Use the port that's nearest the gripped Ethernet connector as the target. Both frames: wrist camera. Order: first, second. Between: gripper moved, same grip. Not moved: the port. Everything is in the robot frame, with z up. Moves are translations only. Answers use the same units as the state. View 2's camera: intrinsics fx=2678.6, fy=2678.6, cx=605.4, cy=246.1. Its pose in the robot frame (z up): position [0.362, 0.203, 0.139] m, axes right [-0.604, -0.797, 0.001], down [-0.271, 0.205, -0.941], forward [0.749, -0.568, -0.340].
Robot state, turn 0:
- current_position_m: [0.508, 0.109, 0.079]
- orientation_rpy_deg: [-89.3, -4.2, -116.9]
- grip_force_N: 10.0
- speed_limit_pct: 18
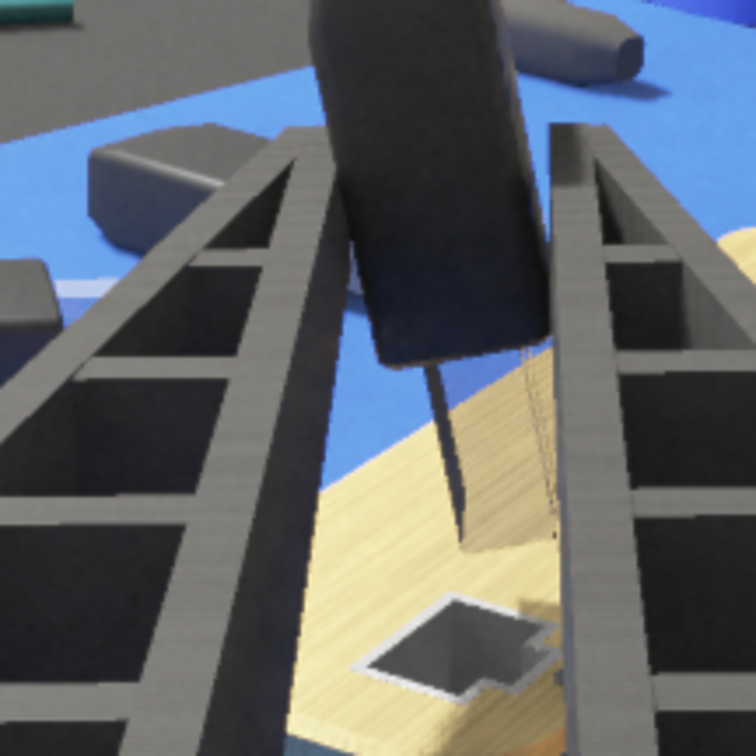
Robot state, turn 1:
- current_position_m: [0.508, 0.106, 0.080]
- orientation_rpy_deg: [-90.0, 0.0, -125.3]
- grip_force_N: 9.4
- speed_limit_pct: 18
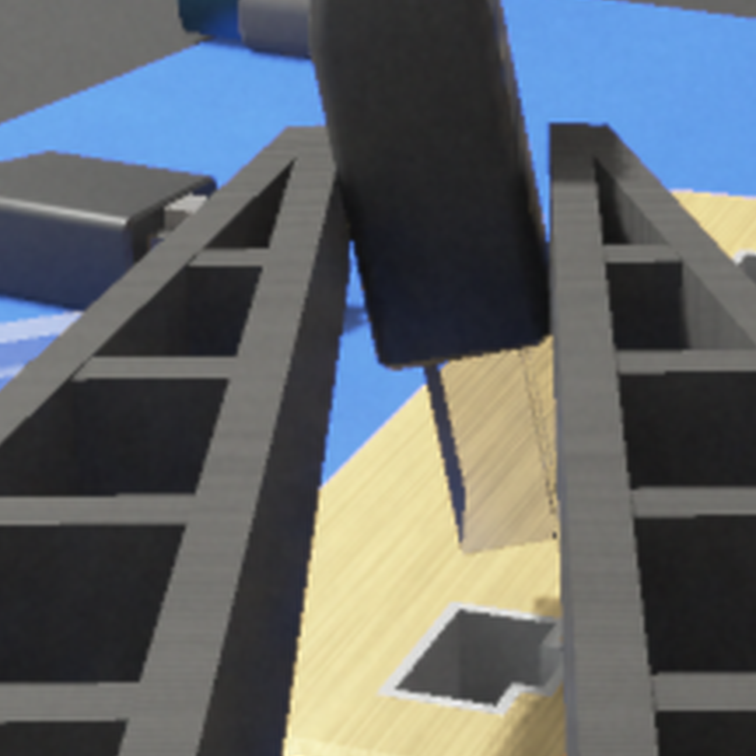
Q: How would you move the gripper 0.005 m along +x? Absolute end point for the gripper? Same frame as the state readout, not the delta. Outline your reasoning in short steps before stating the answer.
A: Now at [0.508, 0.106, 0.080]
Move by [0.005, 0.000, 0.000]
x: 0.508 + 0.005 = 0.513
y: 0.106 + 0.000 = 0.106
z: 0.080 + 0.000 = 0.080
Final answer: [0.513, 0.106, 0.080]
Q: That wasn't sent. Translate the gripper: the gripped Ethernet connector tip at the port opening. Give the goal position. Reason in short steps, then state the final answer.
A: Now at [0.508, 0.106, 0.080]
Move by [-0.003, 0.005, -0.008]
x: 0.508 - 0.003 = 0.505
y: 0.106 + 0.005 = 0.111
z: 0.080 - 0.008 = 0.072
Final answer: [0.505, 0.111, 0.072]
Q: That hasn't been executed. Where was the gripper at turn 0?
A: [0.508, 0.109, 0.079]
